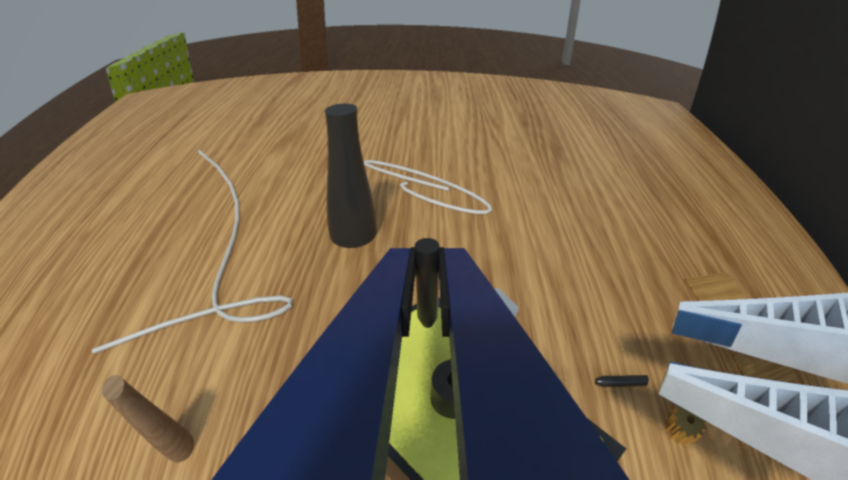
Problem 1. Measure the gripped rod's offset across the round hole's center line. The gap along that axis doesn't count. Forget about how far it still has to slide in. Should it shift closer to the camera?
Yes
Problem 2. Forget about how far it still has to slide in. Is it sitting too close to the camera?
No
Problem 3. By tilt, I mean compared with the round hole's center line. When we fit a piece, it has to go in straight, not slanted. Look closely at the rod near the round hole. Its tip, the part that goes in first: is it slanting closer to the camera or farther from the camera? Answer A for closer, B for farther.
A
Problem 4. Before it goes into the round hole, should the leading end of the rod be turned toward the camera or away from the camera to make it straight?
away
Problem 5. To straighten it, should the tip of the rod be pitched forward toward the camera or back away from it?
The tip should be pitched back away from the camera.
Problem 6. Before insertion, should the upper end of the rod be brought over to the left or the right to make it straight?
right
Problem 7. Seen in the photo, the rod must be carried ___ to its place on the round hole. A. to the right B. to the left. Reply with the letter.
A
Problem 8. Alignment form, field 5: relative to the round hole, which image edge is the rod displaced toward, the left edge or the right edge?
Left edge
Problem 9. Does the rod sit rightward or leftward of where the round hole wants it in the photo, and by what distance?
Leftward, 13 mm
